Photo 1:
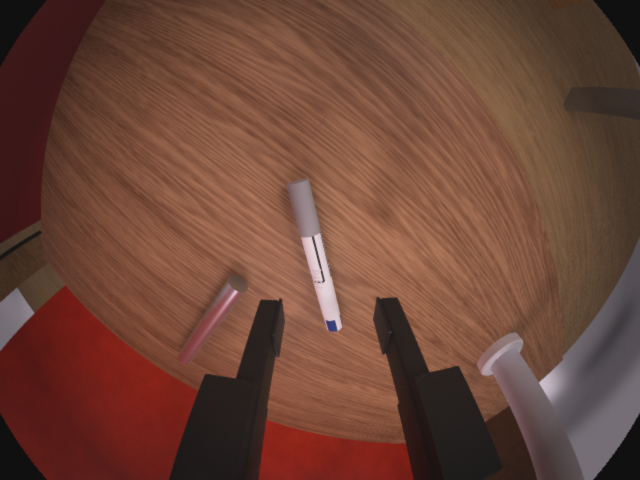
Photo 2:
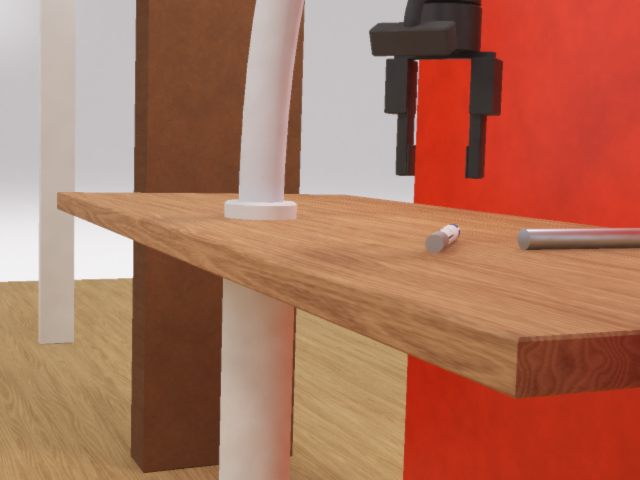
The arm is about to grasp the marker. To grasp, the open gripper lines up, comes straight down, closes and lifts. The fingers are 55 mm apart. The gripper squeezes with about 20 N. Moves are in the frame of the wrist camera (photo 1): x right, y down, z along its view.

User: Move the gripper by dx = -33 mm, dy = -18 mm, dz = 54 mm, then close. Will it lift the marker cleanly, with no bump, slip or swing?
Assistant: No

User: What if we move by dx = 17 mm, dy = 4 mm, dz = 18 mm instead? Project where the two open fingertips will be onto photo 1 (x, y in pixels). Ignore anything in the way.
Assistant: (312, 308) and (391, 305)

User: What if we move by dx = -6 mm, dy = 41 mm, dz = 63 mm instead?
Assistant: (290, 331) and (350, 330)
